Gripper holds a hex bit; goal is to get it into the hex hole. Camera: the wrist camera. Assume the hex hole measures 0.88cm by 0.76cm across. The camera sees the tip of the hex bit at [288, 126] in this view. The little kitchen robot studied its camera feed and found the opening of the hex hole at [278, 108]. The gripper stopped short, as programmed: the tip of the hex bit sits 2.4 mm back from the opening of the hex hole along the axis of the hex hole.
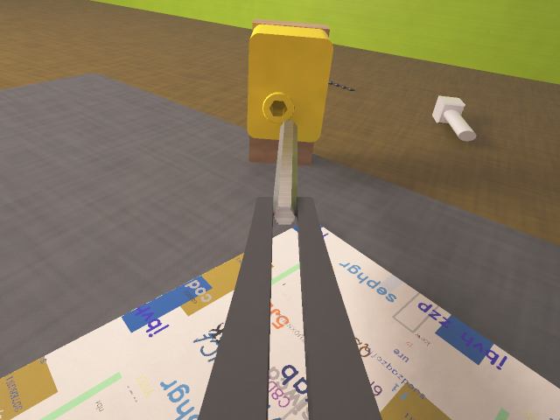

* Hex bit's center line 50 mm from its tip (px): [286, 182]
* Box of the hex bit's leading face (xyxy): [282, 120, 295, 132]
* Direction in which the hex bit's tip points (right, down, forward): [0.04, -0.60, 0.80]
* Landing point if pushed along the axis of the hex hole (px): [288, 124]

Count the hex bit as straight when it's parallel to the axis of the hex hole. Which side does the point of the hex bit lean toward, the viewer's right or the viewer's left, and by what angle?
The viewer's right, 2°

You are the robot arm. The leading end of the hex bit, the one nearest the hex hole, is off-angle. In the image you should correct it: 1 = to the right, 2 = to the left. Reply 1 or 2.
2

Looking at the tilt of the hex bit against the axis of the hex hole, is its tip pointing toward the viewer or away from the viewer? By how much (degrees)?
Toward, 1°

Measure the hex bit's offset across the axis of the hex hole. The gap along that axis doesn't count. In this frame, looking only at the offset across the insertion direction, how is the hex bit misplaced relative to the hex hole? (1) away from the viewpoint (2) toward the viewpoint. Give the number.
1

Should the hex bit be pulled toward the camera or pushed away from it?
pulled

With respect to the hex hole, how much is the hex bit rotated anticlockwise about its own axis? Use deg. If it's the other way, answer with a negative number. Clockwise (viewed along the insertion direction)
4

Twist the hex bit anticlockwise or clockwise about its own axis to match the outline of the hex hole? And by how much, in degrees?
Clockwise, 4°
